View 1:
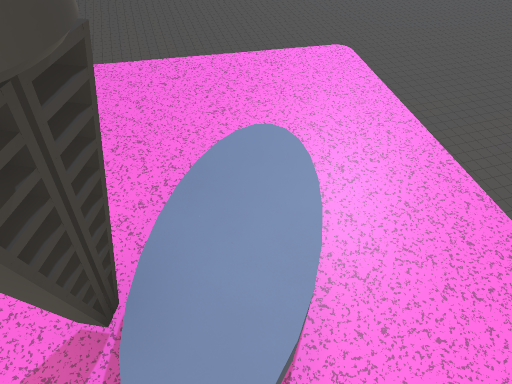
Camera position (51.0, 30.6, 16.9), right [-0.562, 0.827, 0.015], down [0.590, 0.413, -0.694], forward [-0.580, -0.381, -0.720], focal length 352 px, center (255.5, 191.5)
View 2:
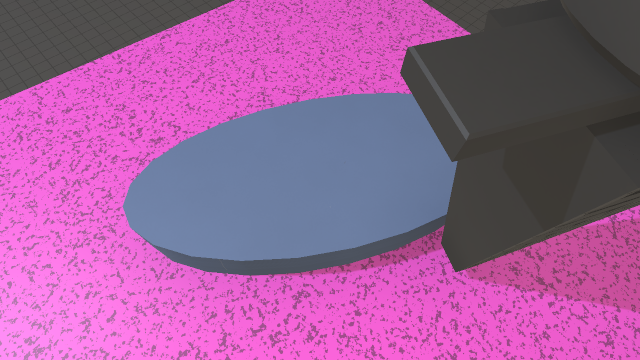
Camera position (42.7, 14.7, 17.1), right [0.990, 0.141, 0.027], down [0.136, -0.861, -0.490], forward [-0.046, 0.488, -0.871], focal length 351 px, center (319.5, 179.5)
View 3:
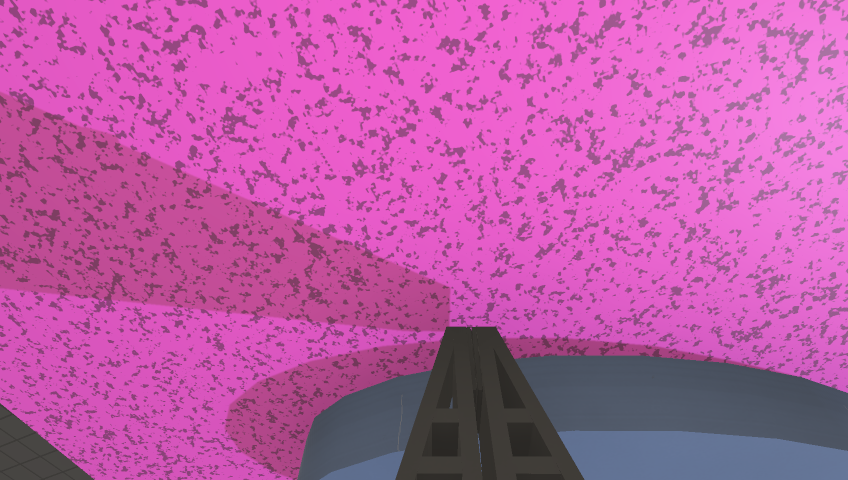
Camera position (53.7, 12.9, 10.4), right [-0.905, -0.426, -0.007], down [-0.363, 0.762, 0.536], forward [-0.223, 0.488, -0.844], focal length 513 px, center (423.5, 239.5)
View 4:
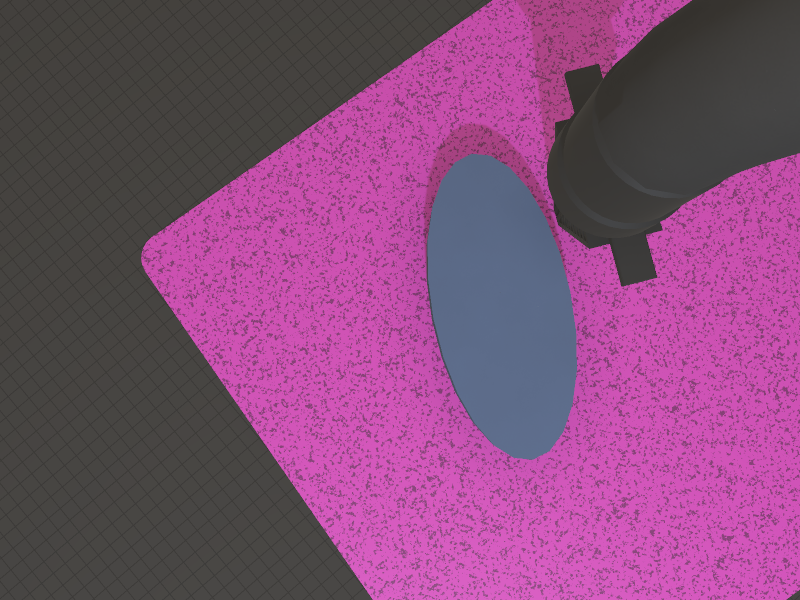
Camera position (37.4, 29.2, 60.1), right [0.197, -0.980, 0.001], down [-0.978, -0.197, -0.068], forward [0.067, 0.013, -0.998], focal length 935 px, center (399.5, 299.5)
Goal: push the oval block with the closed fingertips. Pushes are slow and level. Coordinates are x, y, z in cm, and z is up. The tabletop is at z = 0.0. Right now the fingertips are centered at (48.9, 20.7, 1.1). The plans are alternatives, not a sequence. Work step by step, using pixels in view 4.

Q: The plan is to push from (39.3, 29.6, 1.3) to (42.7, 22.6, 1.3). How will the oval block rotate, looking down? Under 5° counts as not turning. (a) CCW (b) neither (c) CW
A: Center of mass: (499, 306)
Path: (399, 332) to (518, 302)
The line of the push goes through the center of mass.
That leaves almost no lever to turn it.
Answer: b

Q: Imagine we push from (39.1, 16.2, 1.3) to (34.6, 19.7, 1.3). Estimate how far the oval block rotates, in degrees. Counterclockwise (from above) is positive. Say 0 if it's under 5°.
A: Center of mass: (499, 306)
Path: (608, 378) to (540, 438)
Looking along the push, its line passes 7.9 cm left of the center of mass.
Pushing on the left turns it clockwise.
Answer: -13

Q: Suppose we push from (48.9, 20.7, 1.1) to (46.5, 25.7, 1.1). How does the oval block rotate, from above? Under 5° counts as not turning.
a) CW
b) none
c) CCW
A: Center of mass: (499, 306)
Path: (567, 213) to (482, 234)
Looking along the push, its line passes 4.7 cm right of the center of mass.
Pushing on the right turns it counterclockwise.
Answer: c

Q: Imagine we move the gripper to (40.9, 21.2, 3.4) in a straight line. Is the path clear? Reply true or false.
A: Path of the gripper's tip: (567, 213) to (540, 333)
Height above the table: 1.1 cm to 3.4 cm
After 1.3 cm, a finger hits the oval block at (556, 245).
Answer: false

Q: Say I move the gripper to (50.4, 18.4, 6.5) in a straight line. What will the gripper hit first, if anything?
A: Path of the gripper's tip: (567, 213) to (626, 180)
Height above the table: 1.1 cm to 6.5 cm
Nothing is in the way.
Answer: Nothing

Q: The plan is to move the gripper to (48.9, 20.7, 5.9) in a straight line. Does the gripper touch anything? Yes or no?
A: Path of the gripper's tip: (567, 213) to (581, 200)
Height above the table: 1.1 cm to 5.9 cm
Nothing is in the way.
Answer: No

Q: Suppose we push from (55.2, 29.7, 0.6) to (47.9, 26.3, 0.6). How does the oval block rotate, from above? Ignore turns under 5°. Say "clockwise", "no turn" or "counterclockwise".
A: Center of mass: (499, 306)
Path: (446, 92) to (475, 212)
The line of the push goes through the center of mass.
That leaves almost no lever to turn it.
Answer: no turn

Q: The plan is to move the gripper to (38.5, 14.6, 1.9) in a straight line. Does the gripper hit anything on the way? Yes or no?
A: Path of the gripper's tip: (567, 213) to (634, 393)
Height above the table: 1.1 cm to 1.9 cm
Nothing is in the way.
Answer: No
